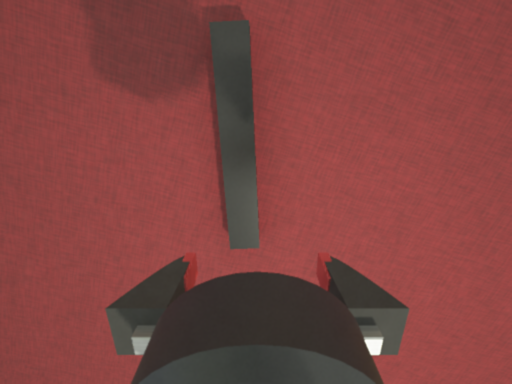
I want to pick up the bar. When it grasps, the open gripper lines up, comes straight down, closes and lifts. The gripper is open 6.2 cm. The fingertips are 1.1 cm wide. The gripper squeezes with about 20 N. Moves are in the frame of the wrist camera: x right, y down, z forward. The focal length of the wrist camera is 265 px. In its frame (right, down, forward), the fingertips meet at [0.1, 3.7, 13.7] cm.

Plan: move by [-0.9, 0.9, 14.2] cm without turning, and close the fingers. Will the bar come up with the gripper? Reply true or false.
true

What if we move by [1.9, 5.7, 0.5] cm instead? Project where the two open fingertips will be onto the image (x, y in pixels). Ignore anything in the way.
[233, 366] and [349, 366]

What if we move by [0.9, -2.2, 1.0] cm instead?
[217, 218] and [329, 218]

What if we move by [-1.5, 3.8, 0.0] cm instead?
[167, 336] and [287, 336]

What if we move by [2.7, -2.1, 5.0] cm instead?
[250, 215] and [338, 215]
